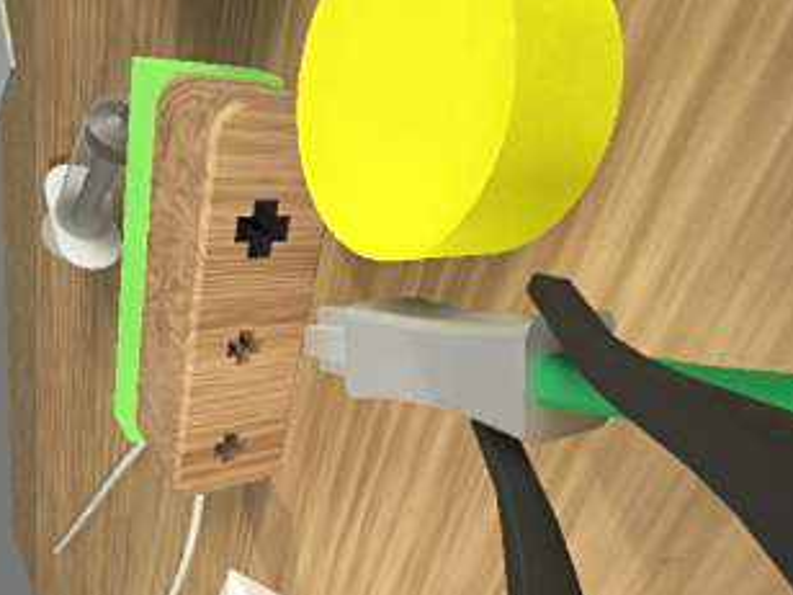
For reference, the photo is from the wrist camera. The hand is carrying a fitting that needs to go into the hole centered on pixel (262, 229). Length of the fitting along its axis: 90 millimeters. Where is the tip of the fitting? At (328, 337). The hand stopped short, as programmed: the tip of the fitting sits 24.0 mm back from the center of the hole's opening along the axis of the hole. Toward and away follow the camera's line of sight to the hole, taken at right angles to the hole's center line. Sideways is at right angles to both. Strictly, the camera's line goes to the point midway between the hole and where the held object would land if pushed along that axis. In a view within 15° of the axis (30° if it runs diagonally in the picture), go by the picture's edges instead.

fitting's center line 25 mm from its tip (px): (409, 350)
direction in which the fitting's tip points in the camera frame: [-0.52, -0.13, 0.84]
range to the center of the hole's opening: 16.0 cm
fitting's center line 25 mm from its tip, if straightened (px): (402, 397)

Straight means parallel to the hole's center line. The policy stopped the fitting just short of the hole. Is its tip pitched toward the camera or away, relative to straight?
Its tip is pitched away from the camera.

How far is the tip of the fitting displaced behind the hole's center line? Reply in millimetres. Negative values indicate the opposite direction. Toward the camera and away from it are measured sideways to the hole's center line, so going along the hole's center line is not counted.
13

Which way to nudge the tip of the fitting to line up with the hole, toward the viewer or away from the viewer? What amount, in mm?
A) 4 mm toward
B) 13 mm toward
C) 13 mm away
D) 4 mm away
B

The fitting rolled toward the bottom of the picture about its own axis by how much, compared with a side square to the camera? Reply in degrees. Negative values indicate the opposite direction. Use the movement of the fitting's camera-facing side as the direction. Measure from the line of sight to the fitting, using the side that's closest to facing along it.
14

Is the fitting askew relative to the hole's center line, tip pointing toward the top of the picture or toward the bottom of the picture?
down

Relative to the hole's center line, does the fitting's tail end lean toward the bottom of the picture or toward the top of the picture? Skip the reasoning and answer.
up
